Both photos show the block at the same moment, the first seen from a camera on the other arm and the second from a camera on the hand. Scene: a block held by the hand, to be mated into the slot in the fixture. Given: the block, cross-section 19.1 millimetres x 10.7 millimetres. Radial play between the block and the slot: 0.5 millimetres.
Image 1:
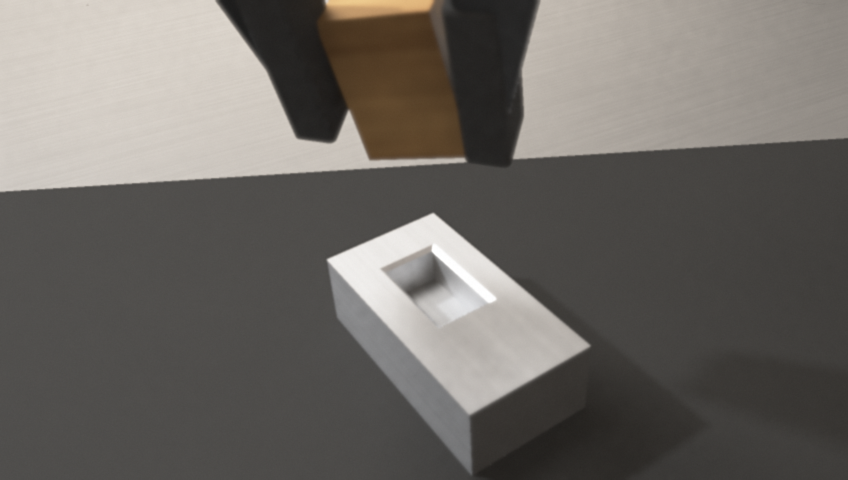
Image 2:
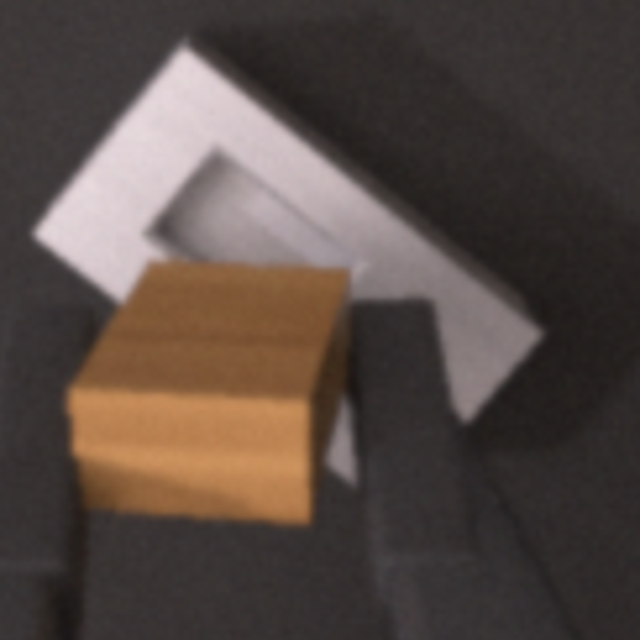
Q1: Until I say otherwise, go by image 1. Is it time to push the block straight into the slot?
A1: No. Tilt the block's rear end 12° to the right and 5° away from the viewer, pivoting on its leading end. Roll it 40° clockwise, as seen from its rear end. Shift the block 1 mm toward the viewer. Then guide it straight in.

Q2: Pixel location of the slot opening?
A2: (435, 283)

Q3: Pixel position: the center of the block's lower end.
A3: (427, 140)

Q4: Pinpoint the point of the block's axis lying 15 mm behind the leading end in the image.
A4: (404, 69)

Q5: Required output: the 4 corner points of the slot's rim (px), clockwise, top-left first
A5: (385, 269), (432, 247), (489, 298), (439, 323)

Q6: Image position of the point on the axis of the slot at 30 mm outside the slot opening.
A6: (427, 156)

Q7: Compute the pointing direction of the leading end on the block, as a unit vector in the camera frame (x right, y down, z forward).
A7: [0.26, 0.70, 0.66]

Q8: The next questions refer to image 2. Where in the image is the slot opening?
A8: (254, 249)

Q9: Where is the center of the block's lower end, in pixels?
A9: (250, 315)

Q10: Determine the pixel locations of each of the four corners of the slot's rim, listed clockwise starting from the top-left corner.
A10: (216, 154), (356, 265), (290, 343), (151, 234)

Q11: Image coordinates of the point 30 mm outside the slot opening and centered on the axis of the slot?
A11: (252, 320)

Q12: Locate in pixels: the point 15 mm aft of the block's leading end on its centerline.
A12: (220, 385)

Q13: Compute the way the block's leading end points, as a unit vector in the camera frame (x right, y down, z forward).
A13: [0.17, -0.30, 0.94]

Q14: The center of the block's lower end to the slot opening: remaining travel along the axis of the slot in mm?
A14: 33 mm

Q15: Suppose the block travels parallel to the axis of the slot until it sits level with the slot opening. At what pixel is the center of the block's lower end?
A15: (252, 239)

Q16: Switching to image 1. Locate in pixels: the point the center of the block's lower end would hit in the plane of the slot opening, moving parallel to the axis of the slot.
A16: (436, 279)

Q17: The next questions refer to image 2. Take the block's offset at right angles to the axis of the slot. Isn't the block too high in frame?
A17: Yes

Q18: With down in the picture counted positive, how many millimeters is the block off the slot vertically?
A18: -1 mm
